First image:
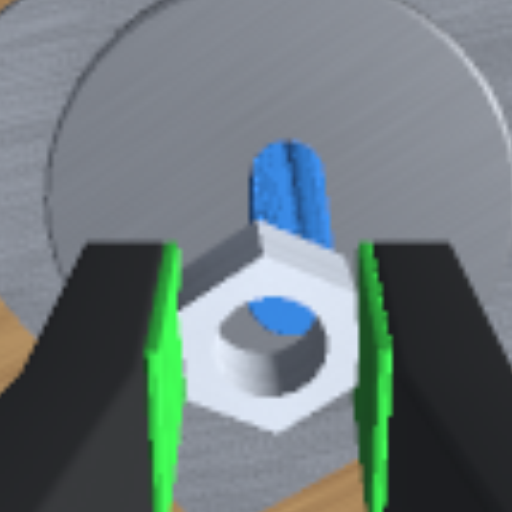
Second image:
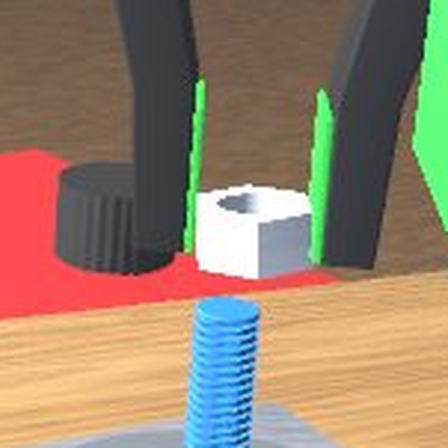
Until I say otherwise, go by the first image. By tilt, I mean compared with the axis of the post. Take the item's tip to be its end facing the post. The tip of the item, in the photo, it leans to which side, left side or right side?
left

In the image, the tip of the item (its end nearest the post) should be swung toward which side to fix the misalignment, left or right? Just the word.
right

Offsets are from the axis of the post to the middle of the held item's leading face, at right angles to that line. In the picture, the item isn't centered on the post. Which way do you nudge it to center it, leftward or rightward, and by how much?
Rightward, 3.5 mm

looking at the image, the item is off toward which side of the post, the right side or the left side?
the left side

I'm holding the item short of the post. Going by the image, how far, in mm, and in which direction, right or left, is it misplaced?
3.5 mm, left

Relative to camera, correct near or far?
Far

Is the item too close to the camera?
Yes.

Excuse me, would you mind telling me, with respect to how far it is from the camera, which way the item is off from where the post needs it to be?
Too near the camera
